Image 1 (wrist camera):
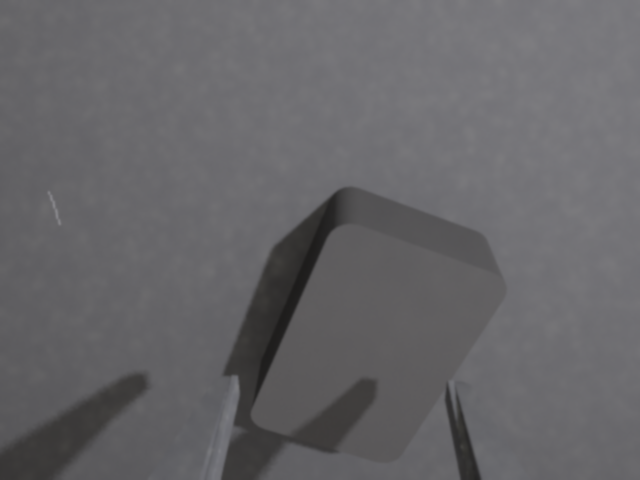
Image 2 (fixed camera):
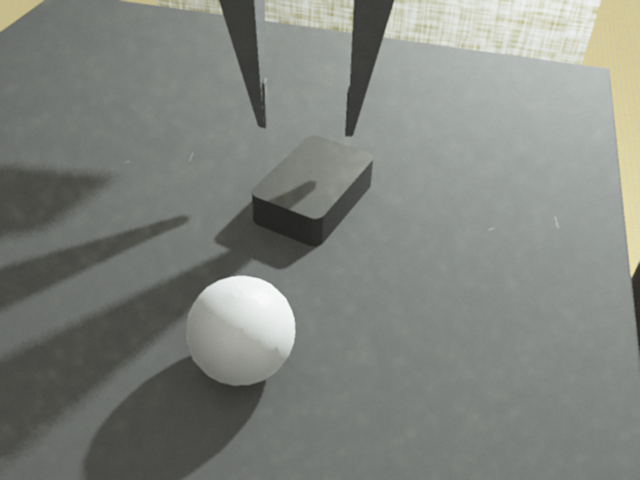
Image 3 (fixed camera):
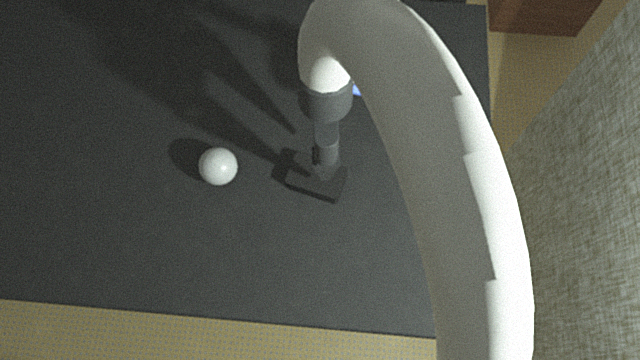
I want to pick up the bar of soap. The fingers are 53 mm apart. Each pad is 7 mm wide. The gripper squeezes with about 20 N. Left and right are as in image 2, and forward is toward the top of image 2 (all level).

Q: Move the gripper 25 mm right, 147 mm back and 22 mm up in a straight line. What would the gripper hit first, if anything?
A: Nothing
